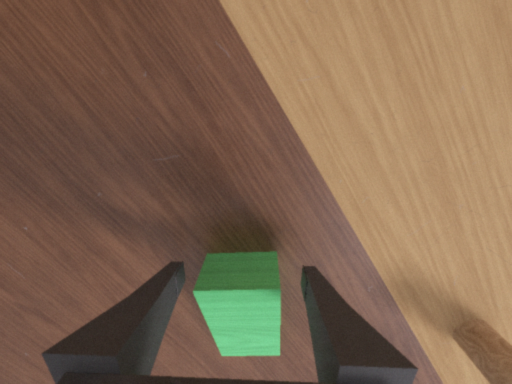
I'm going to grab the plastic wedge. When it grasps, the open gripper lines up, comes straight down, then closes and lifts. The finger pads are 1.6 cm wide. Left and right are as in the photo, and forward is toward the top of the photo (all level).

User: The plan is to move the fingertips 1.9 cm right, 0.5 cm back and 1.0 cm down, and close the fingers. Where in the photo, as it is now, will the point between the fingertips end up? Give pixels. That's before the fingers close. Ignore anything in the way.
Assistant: (270, 269)

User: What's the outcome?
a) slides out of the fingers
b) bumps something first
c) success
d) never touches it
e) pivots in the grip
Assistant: b

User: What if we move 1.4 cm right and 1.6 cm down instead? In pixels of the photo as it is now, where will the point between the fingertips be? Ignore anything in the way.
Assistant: (263, 258)

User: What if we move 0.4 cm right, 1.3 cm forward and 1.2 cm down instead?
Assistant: (249, 245)

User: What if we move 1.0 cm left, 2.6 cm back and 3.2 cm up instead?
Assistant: (221, 348)

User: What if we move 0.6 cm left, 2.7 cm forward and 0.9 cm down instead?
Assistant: (234, 229)

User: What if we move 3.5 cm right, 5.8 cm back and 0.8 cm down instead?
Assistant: (289, 326)
